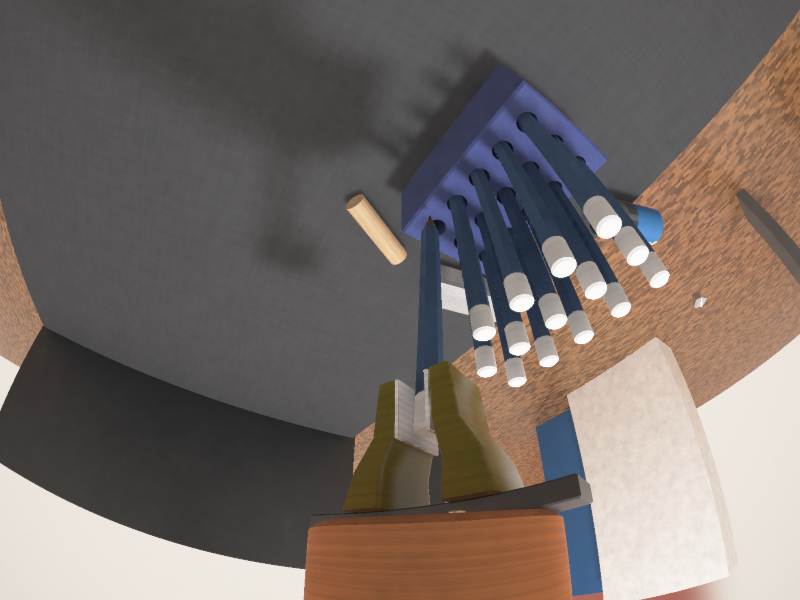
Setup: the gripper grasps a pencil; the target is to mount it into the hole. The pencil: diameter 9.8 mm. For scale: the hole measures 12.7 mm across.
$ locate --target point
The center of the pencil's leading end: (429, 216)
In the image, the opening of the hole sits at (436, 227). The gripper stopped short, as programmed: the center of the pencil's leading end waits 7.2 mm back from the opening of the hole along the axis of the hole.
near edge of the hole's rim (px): (435, 219)
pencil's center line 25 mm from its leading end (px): (430, 238)
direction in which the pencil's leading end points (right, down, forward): [0.06, -0.66, 0.75]
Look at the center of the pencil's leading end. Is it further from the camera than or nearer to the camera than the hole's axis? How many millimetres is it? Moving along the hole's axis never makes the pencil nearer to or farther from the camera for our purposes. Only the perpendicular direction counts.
14 mm nearer
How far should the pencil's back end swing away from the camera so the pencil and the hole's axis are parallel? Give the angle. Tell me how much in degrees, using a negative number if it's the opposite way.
6
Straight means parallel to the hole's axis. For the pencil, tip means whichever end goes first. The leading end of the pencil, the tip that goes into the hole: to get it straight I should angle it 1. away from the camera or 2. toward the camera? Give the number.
2
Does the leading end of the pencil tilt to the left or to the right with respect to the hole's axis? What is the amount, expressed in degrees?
3 degrees right
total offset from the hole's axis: 14 mm
